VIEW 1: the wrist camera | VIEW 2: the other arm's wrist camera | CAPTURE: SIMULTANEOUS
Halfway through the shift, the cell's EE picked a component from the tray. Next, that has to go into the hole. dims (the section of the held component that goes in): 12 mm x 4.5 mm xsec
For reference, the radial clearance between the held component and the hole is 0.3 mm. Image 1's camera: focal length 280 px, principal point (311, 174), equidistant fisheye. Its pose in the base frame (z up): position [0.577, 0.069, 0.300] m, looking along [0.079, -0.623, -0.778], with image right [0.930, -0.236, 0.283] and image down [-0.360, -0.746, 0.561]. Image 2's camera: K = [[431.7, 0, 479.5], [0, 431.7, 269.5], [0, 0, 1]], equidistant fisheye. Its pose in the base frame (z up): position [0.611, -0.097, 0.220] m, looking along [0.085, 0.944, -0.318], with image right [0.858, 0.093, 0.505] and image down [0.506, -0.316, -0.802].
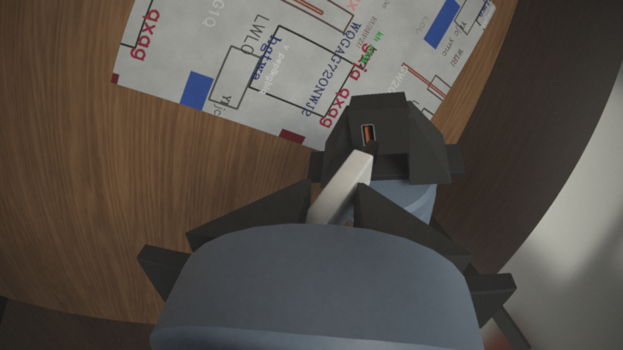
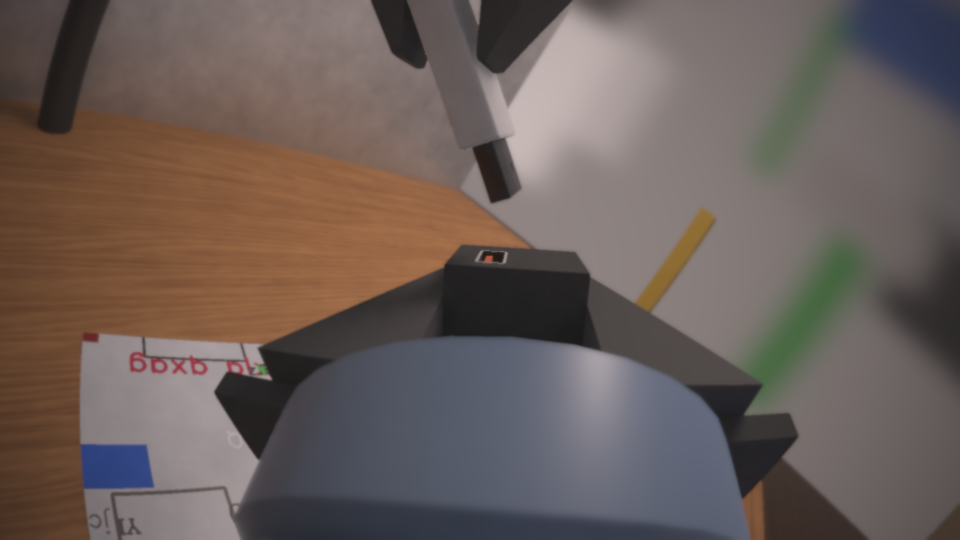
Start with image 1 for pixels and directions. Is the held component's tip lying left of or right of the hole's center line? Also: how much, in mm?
2.5 mm right
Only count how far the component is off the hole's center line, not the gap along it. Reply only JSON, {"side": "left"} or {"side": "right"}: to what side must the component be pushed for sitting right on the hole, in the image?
{"side": "left"}
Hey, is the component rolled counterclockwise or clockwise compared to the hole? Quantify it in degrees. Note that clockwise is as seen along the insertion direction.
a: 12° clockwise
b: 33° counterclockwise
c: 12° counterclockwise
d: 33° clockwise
a
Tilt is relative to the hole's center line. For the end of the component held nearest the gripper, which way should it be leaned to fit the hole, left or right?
right
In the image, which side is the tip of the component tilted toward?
Right
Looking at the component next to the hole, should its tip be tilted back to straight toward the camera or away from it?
Its tip should be tilted back away from the camera.
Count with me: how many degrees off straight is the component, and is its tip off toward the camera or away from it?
8 degrees, toward the camera.
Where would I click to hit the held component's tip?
(373, 150)
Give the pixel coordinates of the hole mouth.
(368, 136)
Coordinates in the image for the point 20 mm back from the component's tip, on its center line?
(354, 178)
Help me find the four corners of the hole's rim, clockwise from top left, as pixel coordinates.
(362, 125), (372, 124), (375, 147), (365, 148)
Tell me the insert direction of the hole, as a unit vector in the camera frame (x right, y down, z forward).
[0.22, -0.58, 0.78]
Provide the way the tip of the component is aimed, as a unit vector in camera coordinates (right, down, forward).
[0.52, -0.62, 0.59]
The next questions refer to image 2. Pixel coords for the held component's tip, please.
(507, 196)
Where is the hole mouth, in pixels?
(492, 256)
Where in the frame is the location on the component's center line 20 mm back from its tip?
(477, 106)
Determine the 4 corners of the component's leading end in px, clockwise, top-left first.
(490, 204), (504, 194), (522, 188), (510, 198)
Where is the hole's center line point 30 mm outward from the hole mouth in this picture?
(499, 117)
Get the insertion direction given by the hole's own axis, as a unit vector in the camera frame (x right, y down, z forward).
[-0.05, 0.97, 0.22]
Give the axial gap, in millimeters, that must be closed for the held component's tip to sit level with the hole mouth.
13.3 mm
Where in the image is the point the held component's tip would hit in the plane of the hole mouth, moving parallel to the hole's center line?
(503, 257)
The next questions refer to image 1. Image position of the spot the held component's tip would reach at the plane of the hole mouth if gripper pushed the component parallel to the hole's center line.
(374, 136)
